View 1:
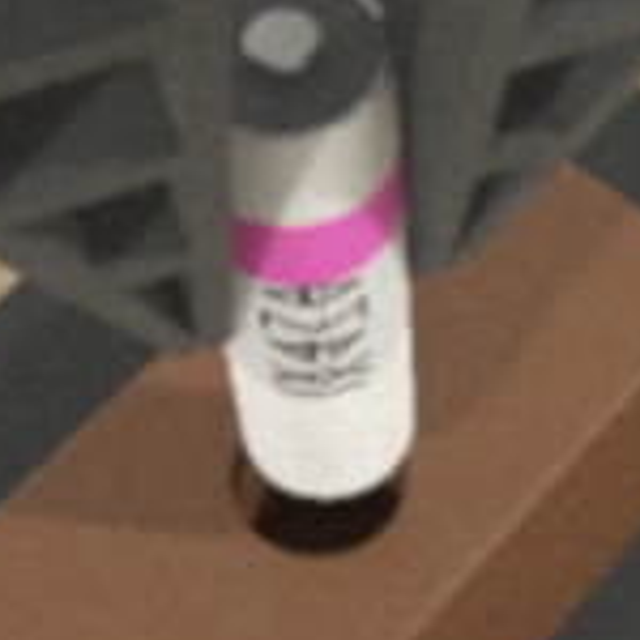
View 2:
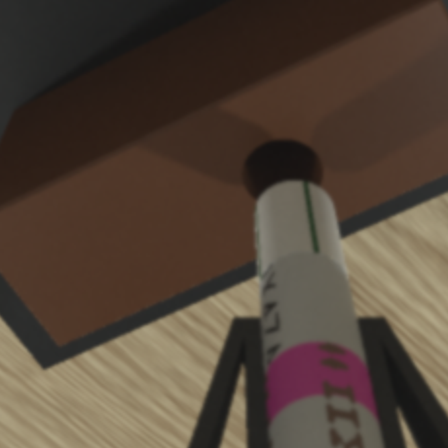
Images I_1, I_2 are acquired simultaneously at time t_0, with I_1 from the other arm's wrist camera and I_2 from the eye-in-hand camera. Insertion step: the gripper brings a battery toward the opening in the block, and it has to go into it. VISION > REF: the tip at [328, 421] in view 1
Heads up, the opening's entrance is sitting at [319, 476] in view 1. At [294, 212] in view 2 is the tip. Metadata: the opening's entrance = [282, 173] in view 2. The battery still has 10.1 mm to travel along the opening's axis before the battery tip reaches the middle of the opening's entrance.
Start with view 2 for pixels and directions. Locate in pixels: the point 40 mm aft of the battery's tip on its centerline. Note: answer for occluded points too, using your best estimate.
[323, 433]
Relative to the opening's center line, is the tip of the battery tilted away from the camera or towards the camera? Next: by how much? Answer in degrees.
0 degrees
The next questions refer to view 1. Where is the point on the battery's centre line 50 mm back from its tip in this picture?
[283, 49]
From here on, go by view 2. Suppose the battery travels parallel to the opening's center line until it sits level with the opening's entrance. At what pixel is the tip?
[288, 175]
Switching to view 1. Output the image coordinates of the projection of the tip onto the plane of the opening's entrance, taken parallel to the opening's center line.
[332, 476]
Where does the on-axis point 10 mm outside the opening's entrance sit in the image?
[313, 421]
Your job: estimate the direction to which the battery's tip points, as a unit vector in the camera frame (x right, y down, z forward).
[0.03, 0.56, 0.83]
